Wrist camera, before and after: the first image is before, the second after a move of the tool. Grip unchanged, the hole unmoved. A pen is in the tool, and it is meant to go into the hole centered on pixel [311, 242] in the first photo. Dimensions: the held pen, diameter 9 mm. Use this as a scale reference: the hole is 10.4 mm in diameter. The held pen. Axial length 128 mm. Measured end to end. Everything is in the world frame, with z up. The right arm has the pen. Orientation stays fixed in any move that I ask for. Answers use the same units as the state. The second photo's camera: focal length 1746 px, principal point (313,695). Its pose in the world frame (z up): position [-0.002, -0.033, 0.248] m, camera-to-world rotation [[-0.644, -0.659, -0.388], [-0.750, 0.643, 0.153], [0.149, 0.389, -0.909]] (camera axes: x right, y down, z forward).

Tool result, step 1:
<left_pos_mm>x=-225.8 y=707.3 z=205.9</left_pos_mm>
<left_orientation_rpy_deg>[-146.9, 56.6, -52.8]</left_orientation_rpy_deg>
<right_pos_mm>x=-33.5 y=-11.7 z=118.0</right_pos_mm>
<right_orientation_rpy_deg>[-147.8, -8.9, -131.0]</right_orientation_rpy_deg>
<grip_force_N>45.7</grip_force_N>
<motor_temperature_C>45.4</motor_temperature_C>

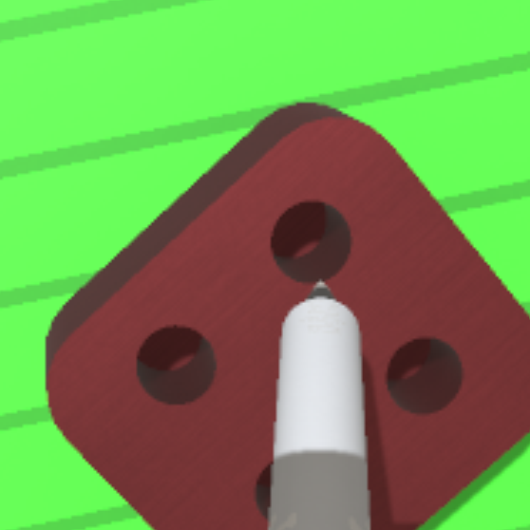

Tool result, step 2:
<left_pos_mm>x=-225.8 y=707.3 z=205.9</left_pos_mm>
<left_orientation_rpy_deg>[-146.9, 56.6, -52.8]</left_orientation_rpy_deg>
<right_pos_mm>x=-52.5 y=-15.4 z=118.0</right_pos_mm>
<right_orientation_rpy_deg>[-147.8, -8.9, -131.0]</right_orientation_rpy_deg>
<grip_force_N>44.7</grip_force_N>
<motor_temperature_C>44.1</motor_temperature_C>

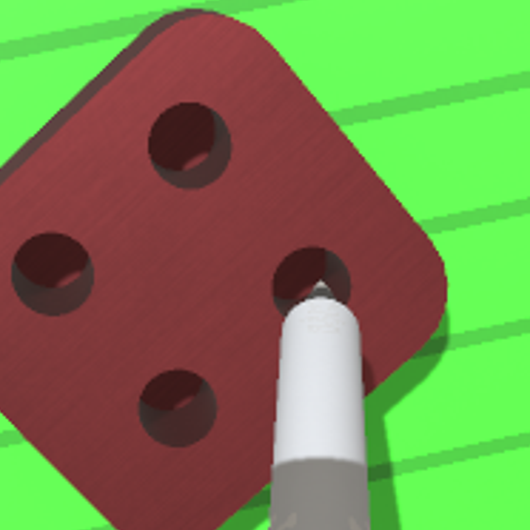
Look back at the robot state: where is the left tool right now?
x=-225.8 y=707.3 z=205.9
